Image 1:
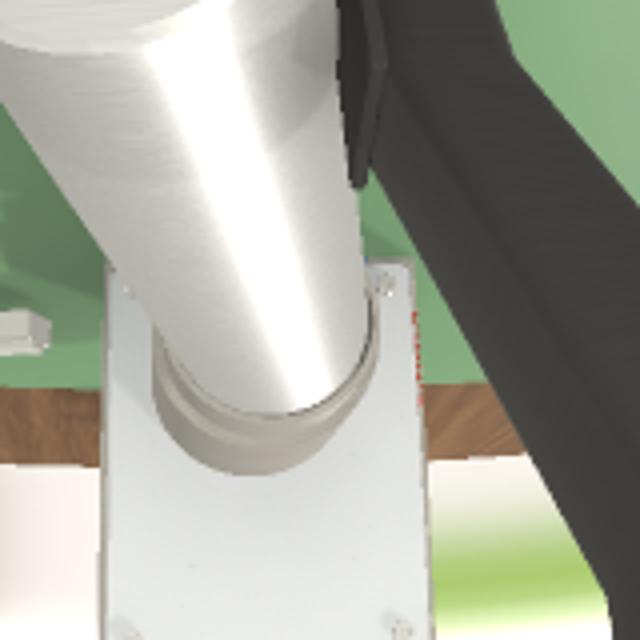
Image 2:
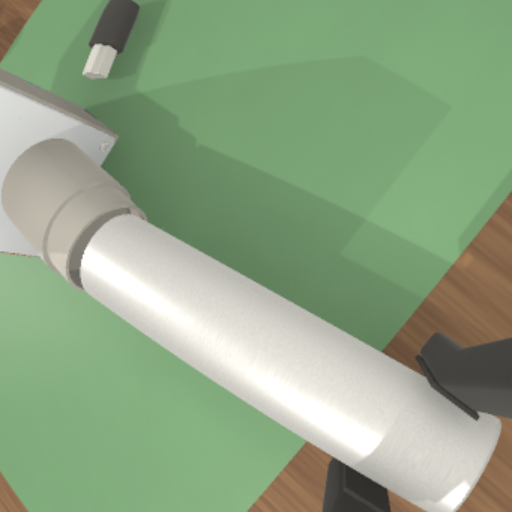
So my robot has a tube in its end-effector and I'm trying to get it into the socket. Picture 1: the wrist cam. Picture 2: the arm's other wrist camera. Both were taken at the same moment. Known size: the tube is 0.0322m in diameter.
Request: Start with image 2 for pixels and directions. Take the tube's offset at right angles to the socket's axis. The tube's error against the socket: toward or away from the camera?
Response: Toward
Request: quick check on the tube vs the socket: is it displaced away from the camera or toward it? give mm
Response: toward the camera, 2.1 mm
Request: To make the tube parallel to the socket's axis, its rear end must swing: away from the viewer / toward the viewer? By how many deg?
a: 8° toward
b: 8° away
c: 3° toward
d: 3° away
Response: d
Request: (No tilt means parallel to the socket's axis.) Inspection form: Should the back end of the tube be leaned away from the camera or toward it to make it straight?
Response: The back end should be leaned 3° away from the camera.
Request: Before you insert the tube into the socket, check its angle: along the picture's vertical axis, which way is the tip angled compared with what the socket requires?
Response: Down
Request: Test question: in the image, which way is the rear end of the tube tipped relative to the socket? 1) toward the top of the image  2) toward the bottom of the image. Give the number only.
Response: 1
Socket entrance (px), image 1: (272, 318)
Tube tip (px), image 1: (271, 321)
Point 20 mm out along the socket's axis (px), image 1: (282, 287)
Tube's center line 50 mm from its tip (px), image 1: (236, 227)
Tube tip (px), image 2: (115, 257)
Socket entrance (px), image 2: (108, 249)
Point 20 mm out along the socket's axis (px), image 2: (140, 281)
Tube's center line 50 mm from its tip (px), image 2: (221, 323)
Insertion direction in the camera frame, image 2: [-0.76, -0.62, 0.18]
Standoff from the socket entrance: 6.3 mm
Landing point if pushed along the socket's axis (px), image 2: (106, 247)
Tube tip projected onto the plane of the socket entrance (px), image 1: (268, 330)
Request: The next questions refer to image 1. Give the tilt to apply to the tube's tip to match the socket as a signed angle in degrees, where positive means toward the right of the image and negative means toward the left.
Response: -10°
